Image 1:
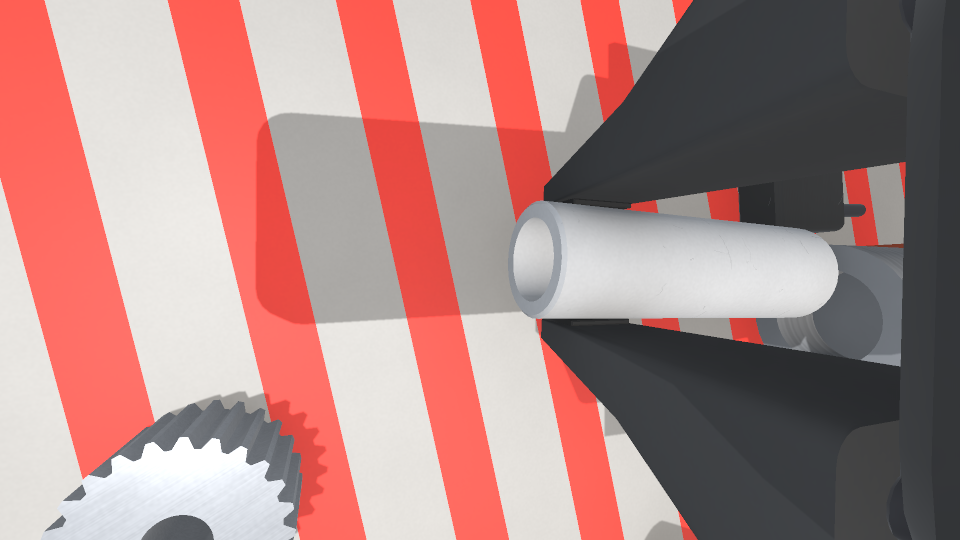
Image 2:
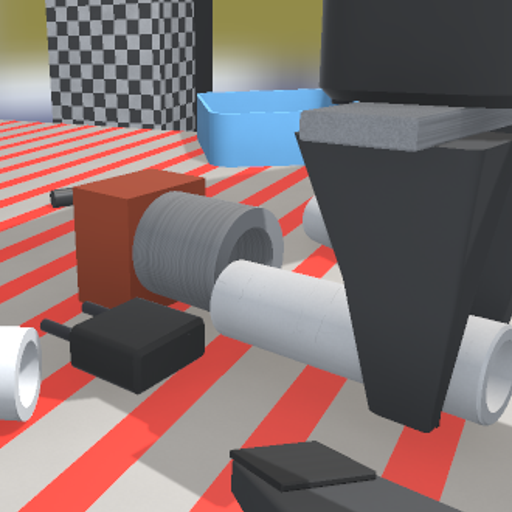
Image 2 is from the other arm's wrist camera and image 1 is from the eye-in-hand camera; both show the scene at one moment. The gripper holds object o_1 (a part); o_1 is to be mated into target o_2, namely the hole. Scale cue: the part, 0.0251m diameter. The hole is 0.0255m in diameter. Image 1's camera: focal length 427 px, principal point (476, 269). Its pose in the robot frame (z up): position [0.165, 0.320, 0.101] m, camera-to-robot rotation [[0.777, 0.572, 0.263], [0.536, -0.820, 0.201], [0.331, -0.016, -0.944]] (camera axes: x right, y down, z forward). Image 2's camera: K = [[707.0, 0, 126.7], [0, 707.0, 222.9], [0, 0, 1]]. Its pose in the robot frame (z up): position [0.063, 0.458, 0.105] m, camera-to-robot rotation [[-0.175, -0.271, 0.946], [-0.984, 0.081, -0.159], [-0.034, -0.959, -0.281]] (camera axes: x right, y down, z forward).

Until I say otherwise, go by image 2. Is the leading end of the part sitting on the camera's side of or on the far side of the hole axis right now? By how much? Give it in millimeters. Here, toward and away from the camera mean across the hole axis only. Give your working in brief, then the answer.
Image 2: tip at (235, 298), hole at (250, 264)
Image 1: tip at (787, 272), hole at (824, 317)
Let g be the gap along the axis, d the offset away from image 2's camera, and s the offset downward in image 2
s ≈ 11.9 mm
In image 2 it looks -1.9 mm out along the axis: 0.83 g + 0.55 d - 0.02 s = -1.9
In image 1 it looks -12.6 mm across the axis (down is positive): 0.84 d - 0.54 s = -12.6
Solving: g = 2.9 mm, d = -7.3 mm
So: 7.3 mm to the camera's side
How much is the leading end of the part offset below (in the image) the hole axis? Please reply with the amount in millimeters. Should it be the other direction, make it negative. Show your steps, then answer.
Tip at (235, 298), hole at (250, 264)
Gap along the axis ≈ 2.8 mm
Pushed straight in, it lands at (228, 295)
Its miss has a component of 36.3 px down in the image
Scale that way ≈ 3.05 px/mm
Offset = 36.3 / 3.05 = 11.9 mm
So: 11.9
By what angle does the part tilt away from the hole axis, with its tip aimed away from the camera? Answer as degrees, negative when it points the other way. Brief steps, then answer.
If it were straight, the part would be seen about 56° from end-on
It's seen about 54° from end-on
Its rear end leans 56 - 54 = 2° towards the camera, so its tip points away from the camera
So: 2
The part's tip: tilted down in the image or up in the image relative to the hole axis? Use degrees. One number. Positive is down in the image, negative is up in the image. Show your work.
Tip at (235, 298)
50 mm back along its center line: (381, 341)
If it were straight, that would be at (383, 344)
The difference has a component of 3.0 px up in the image
At about 3.69 px/mm, that's 3.0 / 3.69 = 0.8 mm
Its rear end leans asin(0.8 / 50) = 1° that way, so its tip points down in the image
So: 1
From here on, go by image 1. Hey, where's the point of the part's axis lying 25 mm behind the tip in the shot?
(722, 269)
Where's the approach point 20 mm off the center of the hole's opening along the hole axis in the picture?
(769, 318)
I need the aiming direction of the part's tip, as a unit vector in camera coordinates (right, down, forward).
[0.93, 0.04, 0.36]
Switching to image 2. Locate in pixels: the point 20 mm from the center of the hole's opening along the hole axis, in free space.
(303, 278)
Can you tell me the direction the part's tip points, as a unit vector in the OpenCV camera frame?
[-0.68, -0.16, 0.72]
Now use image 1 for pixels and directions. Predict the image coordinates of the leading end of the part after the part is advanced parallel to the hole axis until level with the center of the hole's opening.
(794, 272)
